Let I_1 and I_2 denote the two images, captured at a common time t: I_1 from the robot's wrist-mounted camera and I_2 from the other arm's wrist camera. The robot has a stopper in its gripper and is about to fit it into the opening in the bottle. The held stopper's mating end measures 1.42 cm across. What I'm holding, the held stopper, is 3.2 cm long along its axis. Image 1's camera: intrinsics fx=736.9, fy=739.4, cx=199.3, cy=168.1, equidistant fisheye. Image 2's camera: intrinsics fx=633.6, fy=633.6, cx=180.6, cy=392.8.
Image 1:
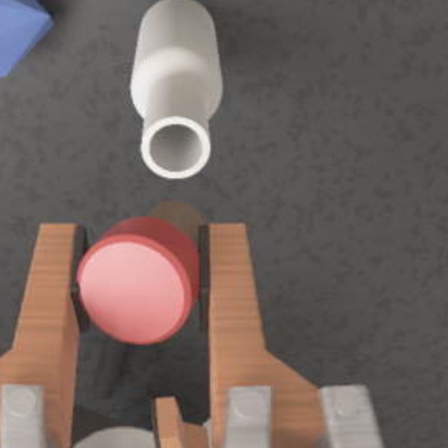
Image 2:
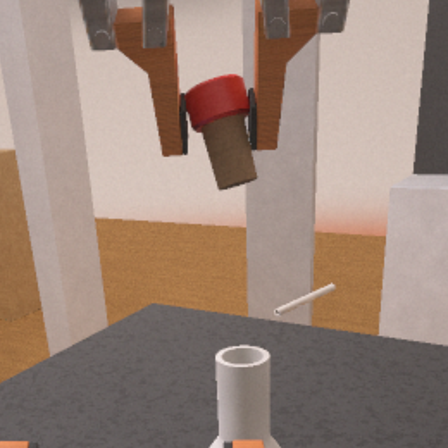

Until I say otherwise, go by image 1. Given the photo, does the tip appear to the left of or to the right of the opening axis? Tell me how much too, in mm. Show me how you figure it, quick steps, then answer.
Tip at (175, 231), opening at (175, 148)
Gap along the axis ≈ 57.6 mm
Pushed straight in, it lands at (176, 115)
Its miss has a component of 0.4 px to the right
Scale that way ≈ 3.62 px/mm
Offset = 0.4 / 3.62 = 0.1 mm
=> Right, 0.1 mm
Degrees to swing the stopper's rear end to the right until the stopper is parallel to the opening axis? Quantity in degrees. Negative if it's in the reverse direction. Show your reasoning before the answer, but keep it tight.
Tip at (175, 231)
30 mm back along its center line: (133, 289)
If it were straight, that would be at (174, 328)
The difference has a component of 40.5 px to the left
At about 5.9 px/mm, that's 40.5 / 5.9 = 6.9 mm
Its rear end leans asin(6.9 / 30) = 13° that way, so its tip points to the right
=> 13
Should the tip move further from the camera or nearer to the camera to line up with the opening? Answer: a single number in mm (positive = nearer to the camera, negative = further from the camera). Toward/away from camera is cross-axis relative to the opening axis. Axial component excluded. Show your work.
Image 1: tip at (175, 231), opening at (175, 148)
Image 2: tip at (238, 184), opening at (242, 355)
Let g be the gap along the axis, d the offset away from image 1's camera, and s the offset to the right in image 1
s ≈ 0.1 mm
In image 1 it looks 17.0 mm out along the axis: 0.45 g + 0.89 d = 17.0
In image 2 it looks 56.9 mm out along the axis: 0.92 g - 0.39 d + 0.01 s = 56.9
Solving: g = 57.6 mm, d = -10.0 mm
=> -10.0
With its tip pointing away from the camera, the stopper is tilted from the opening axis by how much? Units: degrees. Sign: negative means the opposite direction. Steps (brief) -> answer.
Tip at (175, 231)
30 mm back along its center line: (133, 289)
If it were straight, that would be at (174, 328)
The difference has a component of 32.0 px nearer to the camera
At about 4.55 px/mm, that's 32.0 / 4.55 = 7.0 mm
Its rear end leans asin(7.0 / 30) = 13° that way, so its tip points further from the camera
=> 13
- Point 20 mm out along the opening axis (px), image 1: (175, 184)
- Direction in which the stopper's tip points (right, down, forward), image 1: [0.20, -0.24, 0.95]
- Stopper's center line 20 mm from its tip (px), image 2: (222, 122)
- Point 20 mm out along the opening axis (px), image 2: (241, 302)
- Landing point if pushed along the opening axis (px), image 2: (241, 345)
